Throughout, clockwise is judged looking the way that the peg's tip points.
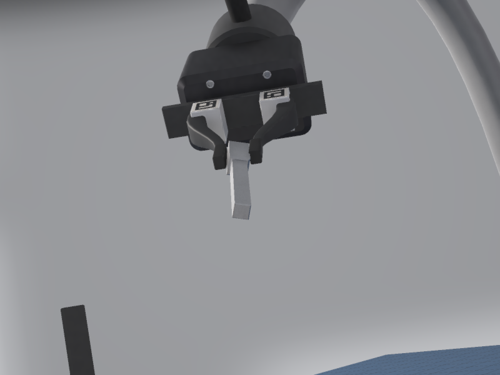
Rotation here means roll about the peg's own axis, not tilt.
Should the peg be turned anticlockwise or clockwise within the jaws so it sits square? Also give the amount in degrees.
Clockwise, 20°
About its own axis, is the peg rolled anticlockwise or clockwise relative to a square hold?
Anticlockwise
